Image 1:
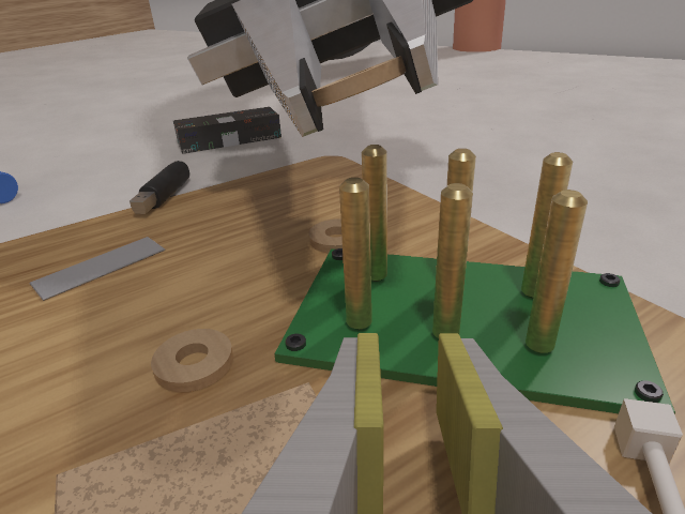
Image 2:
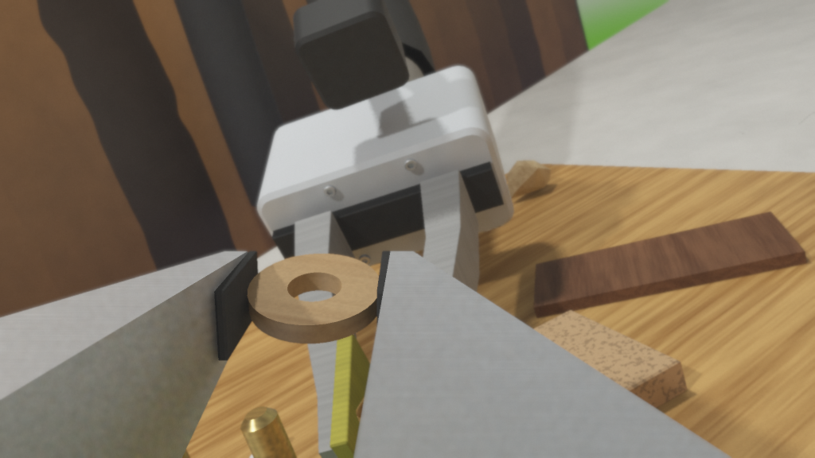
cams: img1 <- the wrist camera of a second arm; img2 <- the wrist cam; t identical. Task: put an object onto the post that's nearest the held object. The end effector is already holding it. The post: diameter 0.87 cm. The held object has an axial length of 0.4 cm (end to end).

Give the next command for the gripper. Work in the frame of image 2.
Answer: Tilt the object's back end 15° to the left and 15° further from the camera, pivoting on its bottom. Move the object 3.7 mm to the right and 2.4 mm further from the camera. Then slide it straight on.
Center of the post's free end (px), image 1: [354, 180]
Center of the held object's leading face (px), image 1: [361, 89]
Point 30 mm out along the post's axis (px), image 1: [349, 71]
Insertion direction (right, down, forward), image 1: [0.04, 0.86, 0.51]
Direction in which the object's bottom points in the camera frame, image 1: [0.35, 0.88, 0.33]
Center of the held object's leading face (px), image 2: [316, 305]
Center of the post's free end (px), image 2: [372, 398]
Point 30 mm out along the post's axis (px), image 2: [322, 269]
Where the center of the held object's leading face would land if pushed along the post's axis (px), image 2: [358, 410]
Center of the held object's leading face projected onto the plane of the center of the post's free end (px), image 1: [363, 175]
